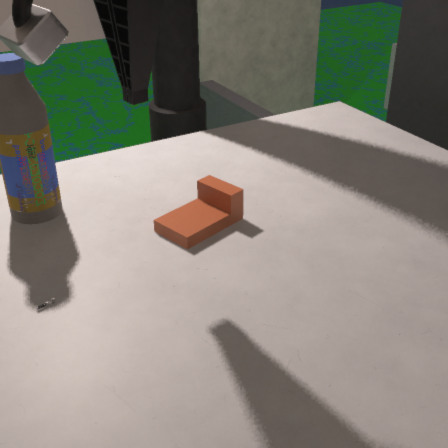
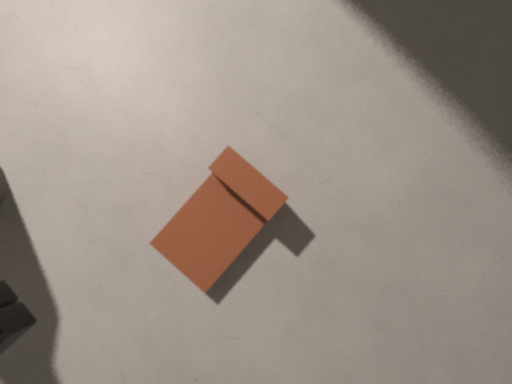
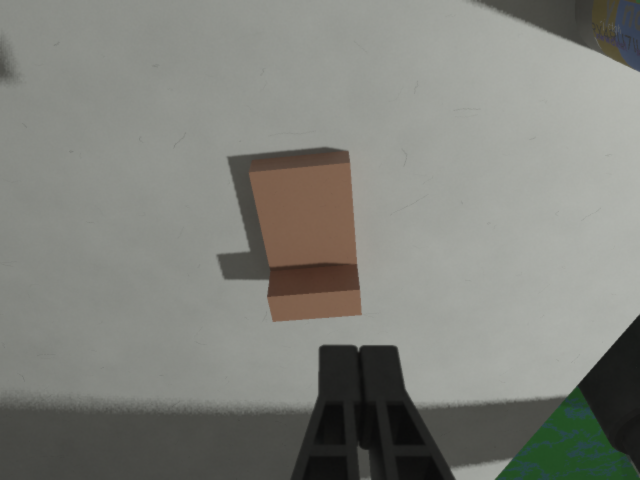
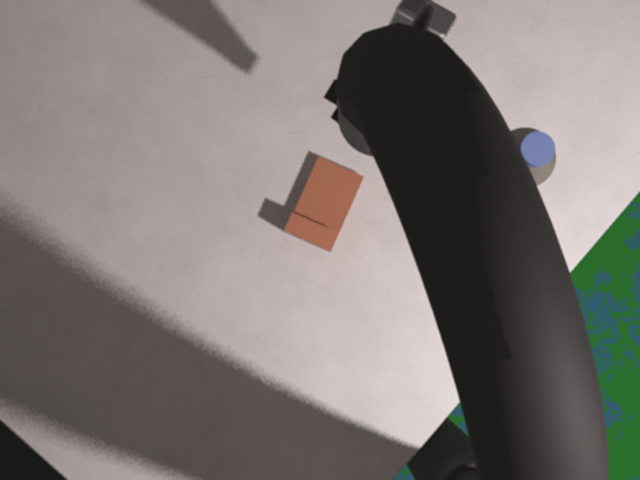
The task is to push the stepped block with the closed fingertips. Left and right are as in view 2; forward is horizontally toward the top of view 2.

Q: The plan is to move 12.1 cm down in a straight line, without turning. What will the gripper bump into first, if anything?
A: Nothing
